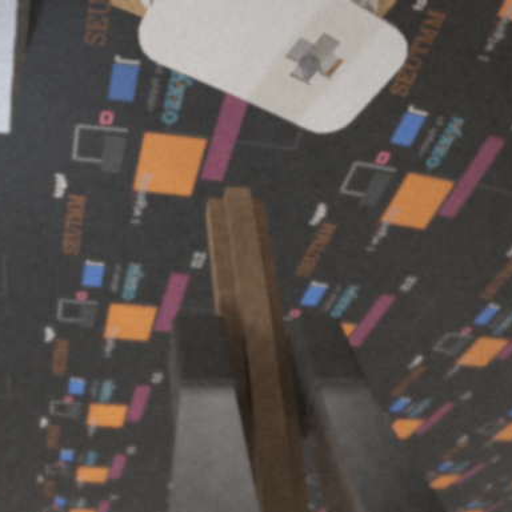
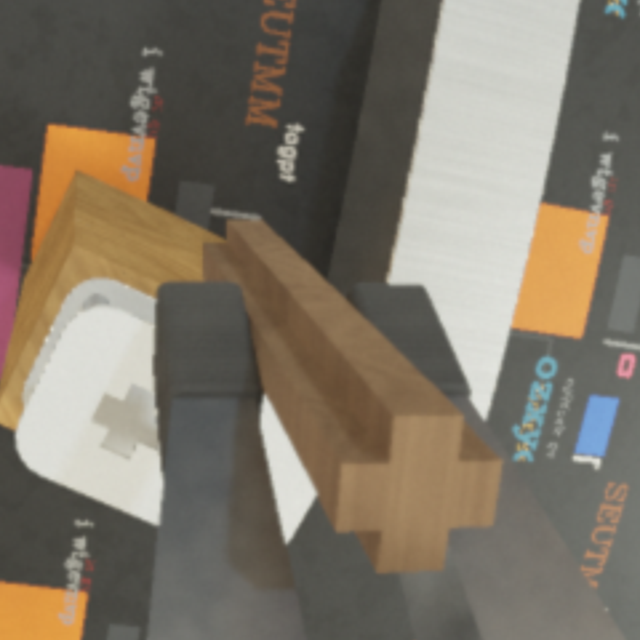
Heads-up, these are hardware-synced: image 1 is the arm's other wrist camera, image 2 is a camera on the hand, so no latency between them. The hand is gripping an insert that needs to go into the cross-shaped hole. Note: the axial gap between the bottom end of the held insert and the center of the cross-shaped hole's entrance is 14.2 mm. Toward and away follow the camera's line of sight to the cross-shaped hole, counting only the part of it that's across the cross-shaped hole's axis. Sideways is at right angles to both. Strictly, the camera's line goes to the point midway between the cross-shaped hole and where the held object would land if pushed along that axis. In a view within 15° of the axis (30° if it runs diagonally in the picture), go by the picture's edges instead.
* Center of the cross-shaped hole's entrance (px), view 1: x=317, y=59
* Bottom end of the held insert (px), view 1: x=234, y=207
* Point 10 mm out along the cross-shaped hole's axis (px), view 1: x=328, y=87
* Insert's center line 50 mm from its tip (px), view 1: x=261, y=418
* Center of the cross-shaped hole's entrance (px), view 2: x=130, y=422
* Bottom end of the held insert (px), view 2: x=242, y=259
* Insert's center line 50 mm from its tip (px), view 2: x=317, y=356
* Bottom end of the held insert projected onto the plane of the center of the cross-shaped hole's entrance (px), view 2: x=229, y=242
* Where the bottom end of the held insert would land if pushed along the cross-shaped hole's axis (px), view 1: x=227, y=163
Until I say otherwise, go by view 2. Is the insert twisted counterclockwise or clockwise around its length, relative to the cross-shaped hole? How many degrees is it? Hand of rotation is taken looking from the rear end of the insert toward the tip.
Counterclockwise, 25°
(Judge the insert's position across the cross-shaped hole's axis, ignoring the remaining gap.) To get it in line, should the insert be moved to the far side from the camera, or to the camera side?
To the far side from the camera, 22.9 mm.
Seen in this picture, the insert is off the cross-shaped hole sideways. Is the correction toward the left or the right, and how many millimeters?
Toward the left, 24.4 mm
